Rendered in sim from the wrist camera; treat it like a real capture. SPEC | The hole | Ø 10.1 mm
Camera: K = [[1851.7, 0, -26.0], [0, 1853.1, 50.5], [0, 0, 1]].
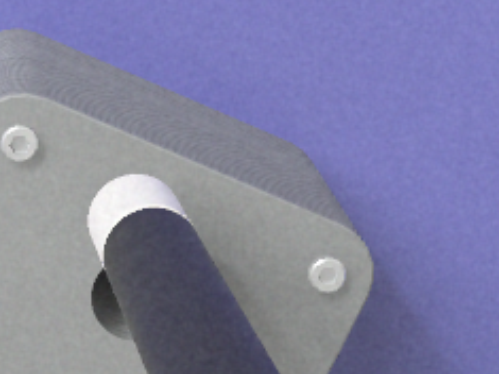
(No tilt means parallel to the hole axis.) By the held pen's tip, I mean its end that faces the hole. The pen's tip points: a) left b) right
a
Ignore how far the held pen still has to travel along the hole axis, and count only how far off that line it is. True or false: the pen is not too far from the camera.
True
